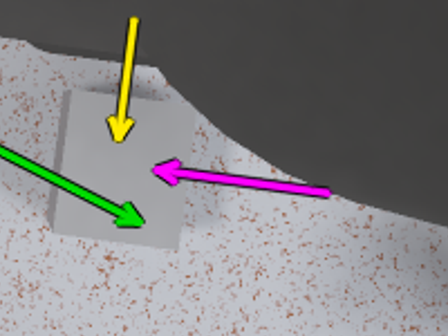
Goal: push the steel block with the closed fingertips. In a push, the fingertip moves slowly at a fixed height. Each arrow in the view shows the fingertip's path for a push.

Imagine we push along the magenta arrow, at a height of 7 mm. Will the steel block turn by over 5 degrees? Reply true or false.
false

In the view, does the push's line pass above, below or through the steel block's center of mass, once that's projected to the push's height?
Through it

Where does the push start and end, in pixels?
From (327, 193) to (157, 170)
